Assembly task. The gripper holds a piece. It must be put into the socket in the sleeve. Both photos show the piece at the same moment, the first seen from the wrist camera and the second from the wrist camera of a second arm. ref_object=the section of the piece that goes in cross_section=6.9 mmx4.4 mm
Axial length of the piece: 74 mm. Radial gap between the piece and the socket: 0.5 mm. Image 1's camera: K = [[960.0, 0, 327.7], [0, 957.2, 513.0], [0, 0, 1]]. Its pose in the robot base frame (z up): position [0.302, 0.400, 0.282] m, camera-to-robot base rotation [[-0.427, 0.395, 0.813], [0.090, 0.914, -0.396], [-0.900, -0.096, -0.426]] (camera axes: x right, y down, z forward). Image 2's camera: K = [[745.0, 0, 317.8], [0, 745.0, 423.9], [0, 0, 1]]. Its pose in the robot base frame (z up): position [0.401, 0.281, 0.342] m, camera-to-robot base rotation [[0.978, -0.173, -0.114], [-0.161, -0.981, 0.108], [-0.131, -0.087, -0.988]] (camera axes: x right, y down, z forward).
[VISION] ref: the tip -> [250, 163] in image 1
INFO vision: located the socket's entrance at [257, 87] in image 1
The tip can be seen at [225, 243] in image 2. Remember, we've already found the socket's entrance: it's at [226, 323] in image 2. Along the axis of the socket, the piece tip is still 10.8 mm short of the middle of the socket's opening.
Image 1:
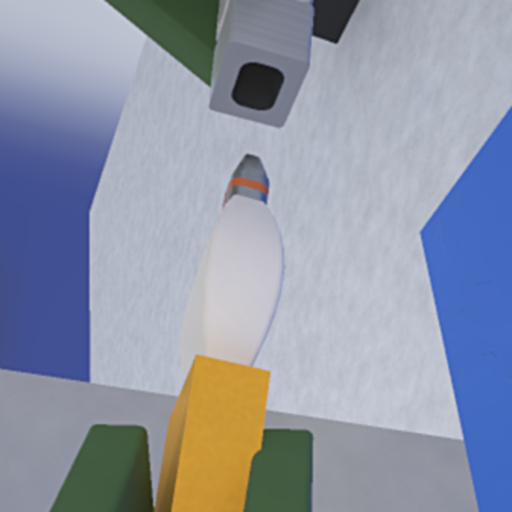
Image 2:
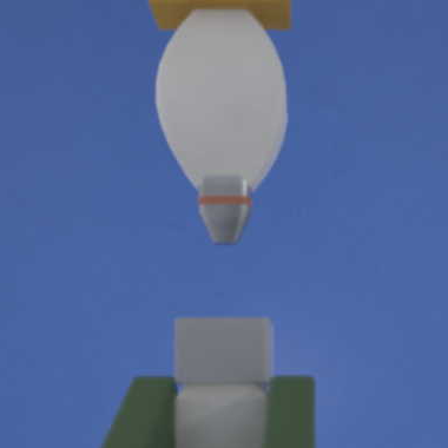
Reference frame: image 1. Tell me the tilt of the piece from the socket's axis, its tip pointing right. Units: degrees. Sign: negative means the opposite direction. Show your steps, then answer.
Tip at [250, 163]
30 mm back along its center line: [216, 395]
If it were straight, that would be at [229, 399]
The difference has a component of 13.3 px left
At about 9.36 px/mm, that's 13.3 / 9.36 = 1.4 mm
Its tail end leans asin(1.4 / 30) = 3° that way, so its tip points right
Answer: +3
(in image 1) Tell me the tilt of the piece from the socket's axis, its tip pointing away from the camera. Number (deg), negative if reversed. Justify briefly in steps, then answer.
If it were straight, the piece would be seen about 54° from end-on
It's seen about 53° from end-on
Its tail end leans 54 - 53 = 1° toward the camera, so its tip points away from the camera
Answer: +1
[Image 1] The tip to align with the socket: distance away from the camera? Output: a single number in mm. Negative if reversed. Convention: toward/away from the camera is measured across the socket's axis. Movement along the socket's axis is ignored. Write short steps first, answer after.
Image 1: tip at [250, 163], socket at [257, 87]
Image 2: tip at [225, 243], socket at [226, 323]
Let g be the gap along the axis, d the offset away from image 1's camera, and s the offset to the right in image 1
s ≈ 0.0 mm
In image 1 it looks 8.2 mm out along the axis: 0.76 g + 0.65 d = 8.2
In image 2 it looks 0.0 mm across the axis (right is positive): 1.0 d - 0.06 s = 0.0
Solving: g = 10.8 mm, d = 0.0 mm
Answer: 0.0
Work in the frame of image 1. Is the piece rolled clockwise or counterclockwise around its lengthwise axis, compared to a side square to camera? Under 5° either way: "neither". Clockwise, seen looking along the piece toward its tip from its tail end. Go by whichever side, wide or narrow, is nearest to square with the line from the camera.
Clockwise
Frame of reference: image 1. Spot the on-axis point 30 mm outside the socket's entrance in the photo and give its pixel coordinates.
[237, 310]
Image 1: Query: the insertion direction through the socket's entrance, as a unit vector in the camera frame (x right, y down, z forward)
[0.05, -0.96, 0.29]
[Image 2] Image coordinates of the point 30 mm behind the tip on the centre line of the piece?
[222, 17]
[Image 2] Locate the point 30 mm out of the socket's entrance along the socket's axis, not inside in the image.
[225, 102]
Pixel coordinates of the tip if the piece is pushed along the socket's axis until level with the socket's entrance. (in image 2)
[226, 323]
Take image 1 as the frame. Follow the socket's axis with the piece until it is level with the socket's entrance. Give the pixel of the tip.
[257, 87]
